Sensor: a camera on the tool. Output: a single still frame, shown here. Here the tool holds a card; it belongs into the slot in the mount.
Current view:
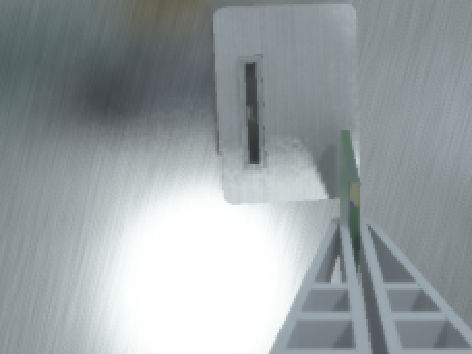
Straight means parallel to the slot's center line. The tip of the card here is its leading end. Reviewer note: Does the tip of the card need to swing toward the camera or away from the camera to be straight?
The tip needs to swing 1.7° away from the camera.
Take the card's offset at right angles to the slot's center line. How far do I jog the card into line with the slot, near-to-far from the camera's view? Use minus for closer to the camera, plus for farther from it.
-21 mm
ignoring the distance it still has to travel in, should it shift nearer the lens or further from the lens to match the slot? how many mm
nearer the lens, 21 mm
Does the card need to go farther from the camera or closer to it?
Closer to the camera, by 21 mm.
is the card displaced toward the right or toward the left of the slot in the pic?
toward the right
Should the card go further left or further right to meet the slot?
left
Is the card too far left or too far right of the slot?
right
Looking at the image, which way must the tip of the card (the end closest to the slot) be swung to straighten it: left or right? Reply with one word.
left
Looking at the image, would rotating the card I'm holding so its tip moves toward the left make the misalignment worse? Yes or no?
No
